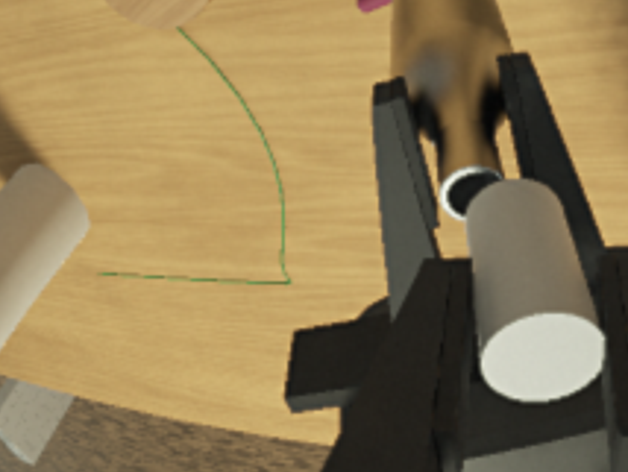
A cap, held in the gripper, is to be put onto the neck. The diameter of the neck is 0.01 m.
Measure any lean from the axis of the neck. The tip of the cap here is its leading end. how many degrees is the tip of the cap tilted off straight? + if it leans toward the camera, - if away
-3°

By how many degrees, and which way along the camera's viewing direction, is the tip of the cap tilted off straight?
3° away from the camera

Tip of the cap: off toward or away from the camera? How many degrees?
Away, 3°

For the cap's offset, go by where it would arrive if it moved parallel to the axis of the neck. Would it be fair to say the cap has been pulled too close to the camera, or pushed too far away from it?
pushed

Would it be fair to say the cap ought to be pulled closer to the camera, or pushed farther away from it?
pulled

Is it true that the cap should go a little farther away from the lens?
No

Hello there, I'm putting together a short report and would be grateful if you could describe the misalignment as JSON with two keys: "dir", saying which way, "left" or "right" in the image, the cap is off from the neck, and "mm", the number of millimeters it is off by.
{"dir": "right", "mm": 5}
